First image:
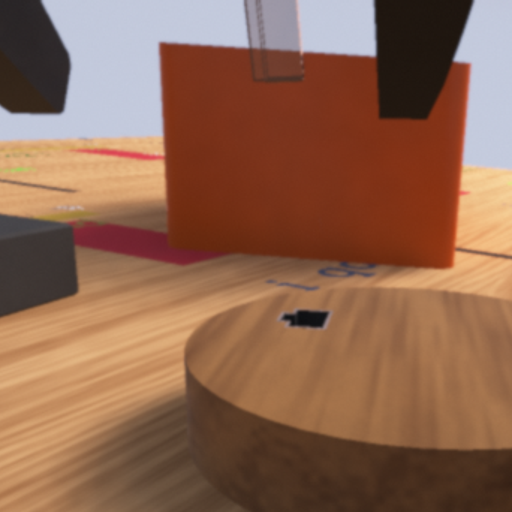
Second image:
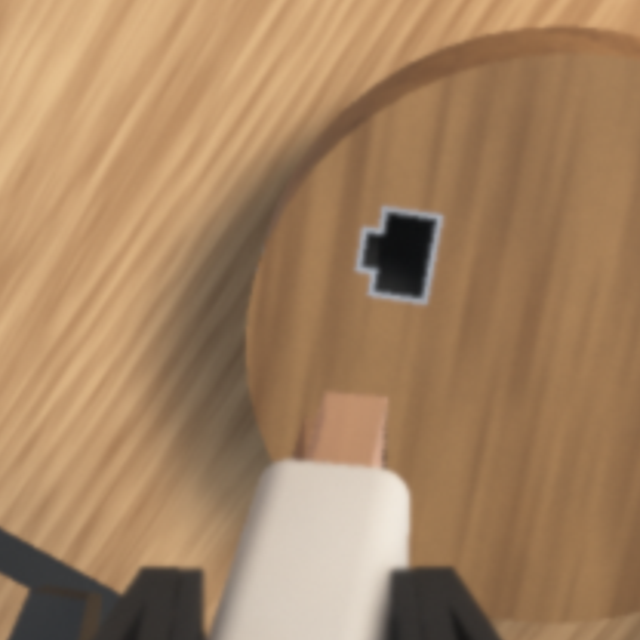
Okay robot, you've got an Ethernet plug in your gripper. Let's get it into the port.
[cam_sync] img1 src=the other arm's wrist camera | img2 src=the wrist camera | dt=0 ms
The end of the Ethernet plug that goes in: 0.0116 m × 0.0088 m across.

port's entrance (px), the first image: [309, 318]
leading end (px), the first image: [285, 79]
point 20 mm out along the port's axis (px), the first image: [311, 220]
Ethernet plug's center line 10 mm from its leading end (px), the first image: [279, 17]
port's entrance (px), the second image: [404, 255]
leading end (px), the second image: [355, 438]
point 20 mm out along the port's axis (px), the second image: [404, 314]
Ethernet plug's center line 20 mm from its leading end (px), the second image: [326, 557]
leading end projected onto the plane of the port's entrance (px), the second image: [367, 278]
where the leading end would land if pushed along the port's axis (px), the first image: [283, 323]
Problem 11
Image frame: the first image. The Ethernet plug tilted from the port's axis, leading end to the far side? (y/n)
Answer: yes
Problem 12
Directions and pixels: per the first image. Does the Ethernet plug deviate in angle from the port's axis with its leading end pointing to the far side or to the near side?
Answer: far side
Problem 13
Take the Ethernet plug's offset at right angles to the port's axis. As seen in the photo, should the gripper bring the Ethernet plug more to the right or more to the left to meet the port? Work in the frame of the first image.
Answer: It should bring it more to the right.
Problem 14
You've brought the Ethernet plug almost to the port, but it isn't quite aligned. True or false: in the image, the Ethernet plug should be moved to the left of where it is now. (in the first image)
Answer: False
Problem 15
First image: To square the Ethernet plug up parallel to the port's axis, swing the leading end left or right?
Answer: left
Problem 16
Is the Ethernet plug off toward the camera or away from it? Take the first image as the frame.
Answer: toward
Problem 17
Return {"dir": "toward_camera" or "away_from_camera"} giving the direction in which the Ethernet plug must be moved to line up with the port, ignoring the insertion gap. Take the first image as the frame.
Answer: {"dir": "away_from_camera"}
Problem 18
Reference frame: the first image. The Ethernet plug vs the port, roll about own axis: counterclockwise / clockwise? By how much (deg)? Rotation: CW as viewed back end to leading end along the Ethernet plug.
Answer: 7.8° counterclockwise
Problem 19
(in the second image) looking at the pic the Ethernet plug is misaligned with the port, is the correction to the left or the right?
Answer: to the right
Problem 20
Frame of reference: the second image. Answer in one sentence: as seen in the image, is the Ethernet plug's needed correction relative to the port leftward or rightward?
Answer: Its needed correction is rightward.
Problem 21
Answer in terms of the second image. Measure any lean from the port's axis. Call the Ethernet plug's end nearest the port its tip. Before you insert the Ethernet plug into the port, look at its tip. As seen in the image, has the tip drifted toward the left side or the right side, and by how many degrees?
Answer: The right side, 5.8 degrees
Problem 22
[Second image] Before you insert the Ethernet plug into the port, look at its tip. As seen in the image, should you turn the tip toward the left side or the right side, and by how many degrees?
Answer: The left side, 5.8 degrees
